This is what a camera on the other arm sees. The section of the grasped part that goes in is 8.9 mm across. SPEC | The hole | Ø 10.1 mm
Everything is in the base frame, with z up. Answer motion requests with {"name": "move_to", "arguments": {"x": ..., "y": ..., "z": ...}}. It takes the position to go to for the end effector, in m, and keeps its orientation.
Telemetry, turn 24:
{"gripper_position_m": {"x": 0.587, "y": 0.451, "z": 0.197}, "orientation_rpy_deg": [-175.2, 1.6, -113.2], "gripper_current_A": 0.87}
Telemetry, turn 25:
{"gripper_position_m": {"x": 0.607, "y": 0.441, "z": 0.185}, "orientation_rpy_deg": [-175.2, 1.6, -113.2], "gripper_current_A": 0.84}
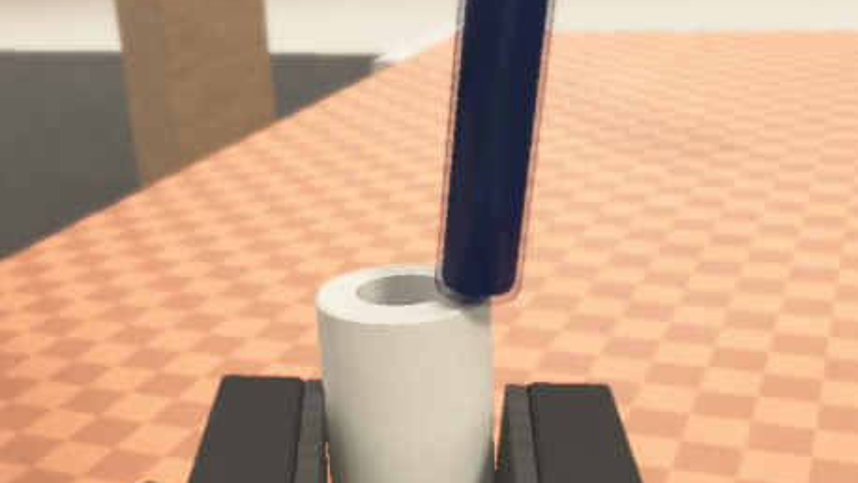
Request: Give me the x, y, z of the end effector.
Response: {"x": 0.607, "y": 0.441, "z": 0.185}
